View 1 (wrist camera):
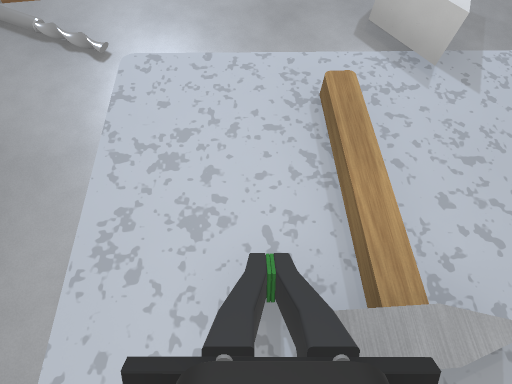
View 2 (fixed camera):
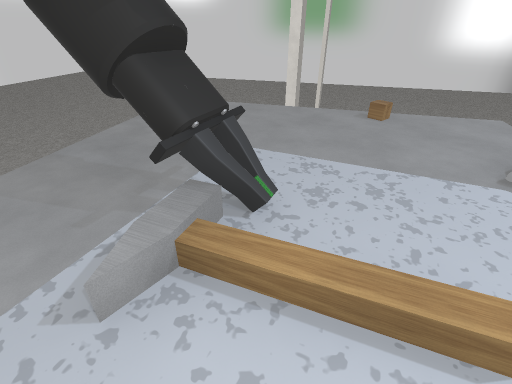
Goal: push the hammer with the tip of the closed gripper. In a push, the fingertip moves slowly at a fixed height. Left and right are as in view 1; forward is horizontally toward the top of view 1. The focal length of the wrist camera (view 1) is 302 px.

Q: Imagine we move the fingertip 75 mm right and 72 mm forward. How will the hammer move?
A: It slides, and turns clockwise by about 35° (seen from above).

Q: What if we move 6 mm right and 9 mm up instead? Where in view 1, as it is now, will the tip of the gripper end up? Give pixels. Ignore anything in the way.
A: [282, 262]

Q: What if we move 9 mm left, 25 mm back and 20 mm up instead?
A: [252, 313]
